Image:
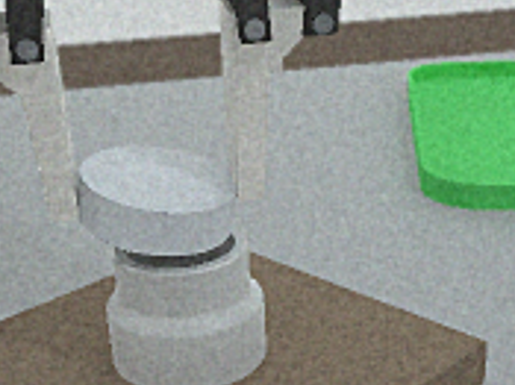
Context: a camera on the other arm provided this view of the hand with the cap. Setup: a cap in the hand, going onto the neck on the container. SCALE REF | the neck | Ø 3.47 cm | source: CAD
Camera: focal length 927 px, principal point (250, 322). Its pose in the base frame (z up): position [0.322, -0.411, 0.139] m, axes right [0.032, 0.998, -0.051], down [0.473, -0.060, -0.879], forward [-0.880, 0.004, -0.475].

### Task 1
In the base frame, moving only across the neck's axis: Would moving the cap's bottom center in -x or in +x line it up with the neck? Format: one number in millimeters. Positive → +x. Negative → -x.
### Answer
-0.9
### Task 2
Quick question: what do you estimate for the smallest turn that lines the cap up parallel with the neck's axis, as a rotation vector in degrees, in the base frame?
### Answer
[12, -4, 0]
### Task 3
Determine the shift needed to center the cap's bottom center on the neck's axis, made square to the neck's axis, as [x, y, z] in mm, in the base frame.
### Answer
[-0.9, 5.6, 0.0]
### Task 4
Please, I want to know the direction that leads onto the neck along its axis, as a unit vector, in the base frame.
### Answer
[0.00, 0.00, -1.00]
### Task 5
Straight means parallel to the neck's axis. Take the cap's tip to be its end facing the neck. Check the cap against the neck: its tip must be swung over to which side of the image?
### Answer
Right
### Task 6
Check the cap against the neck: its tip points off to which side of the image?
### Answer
Left
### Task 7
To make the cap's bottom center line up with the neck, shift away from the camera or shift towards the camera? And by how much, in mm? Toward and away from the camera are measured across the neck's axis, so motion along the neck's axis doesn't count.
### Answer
Away, 0.4 mm
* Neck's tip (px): (179, 244)
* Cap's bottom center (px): (154, 219)
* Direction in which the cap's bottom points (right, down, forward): [-0.15, 0.84, 0.52]
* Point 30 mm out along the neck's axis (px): (169, 129)
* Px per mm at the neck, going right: 3.9
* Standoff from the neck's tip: 7.6 mm
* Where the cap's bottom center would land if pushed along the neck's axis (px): (157, 247)
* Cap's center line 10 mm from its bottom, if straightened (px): (150, 181)
